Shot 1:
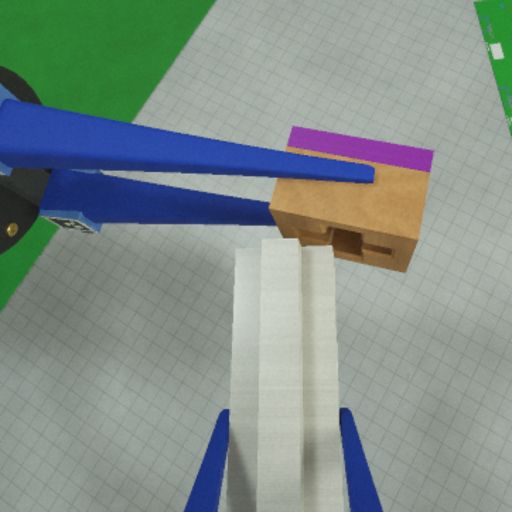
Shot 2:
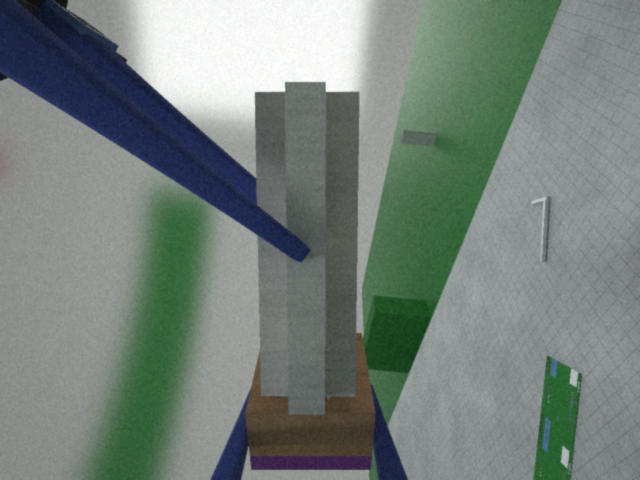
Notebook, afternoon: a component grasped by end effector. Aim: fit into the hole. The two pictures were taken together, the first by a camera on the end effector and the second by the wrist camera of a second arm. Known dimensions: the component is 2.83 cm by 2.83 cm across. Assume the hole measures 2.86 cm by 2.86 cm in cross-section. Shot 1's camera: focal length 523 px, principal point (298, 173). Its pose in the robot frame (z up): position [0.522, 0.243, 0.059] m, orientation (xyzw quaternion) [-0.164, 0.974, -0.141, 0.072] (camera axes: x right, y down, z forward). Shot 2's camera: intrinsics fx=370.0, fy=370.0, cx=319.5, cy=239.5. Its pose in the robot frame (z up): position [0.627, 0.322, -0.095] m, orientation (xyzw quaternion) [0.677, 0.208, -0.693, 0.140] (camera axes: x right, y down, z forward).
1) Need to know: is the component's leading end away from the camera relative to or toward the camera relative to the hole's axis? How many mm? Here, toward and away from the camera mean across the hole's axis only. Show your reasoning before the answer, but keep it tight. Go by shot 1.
Shot 1: leading end at (285, 251), hole at (343, 243)
Shot 2: leading end at (308, 387), hole at (311, 367)
Let g be the gap along the axis, d the offset away from shot 1's camera, and s the offset to the right in shot 1
s ≈ -16.2 mm
In shot 1 it looks 6.3 mm out along the axis: 0.97 g + 0.25 d + 0.01 s = 6.3
In shot 2 it looks -1.0 mm across the axis (right is positive): 0.99 d + 0.16 s = -1.0
Solving: g = 6.2 mm, d = 1.6 mm
So: 1.6 mm away
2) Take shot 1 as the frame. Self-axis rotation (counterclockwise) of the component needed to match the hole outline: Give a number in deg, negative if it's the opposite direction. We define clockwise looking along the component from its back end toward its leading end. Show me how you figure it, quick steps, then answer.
Across its leading end, its midline runs from (239, 253) to (333, 250)
Matched to the hole, that would run from (239, 253) to (333, 249)
So it's rolled about 1° clockwise
So: 1
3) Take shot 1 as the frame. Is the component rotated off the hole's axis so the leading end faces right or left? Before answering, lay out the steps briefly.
Leading end at (285, 251)
50 mm back along its center line: (285, 438)
If it were straight, that would be at (237, 431)
The difference has a component of 48.4 px right
At about 3.8 px/mm, that's 48.4 / 3.8 = 12.7 mm
Its back end leans asin(12.7 / 50) = 15° that way, so its leading end points left
So: left
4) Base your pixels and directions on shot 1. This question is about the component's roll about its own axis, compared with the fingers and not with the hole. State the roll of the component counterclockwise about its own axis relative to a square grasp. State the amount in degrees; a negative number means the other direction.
6
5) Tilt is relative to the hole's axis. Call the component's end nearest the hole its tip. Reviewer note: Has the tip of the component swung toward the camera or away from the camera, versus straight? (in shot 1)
The tip has swung 2° away from the camera.
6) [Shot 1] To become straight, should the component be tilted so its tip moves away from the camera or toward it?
It should be tilted so its tip moves toward the camera.
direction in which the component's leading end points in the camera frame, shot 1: [-0.01, -0.92, 0.39]
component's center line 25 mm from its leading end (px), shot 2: (308, 310)
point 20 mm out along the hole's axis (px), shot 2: (311, 320)
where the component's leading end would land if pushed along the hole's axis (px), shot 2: (309, 402)
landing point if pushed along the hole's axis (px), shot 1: (291, 232)
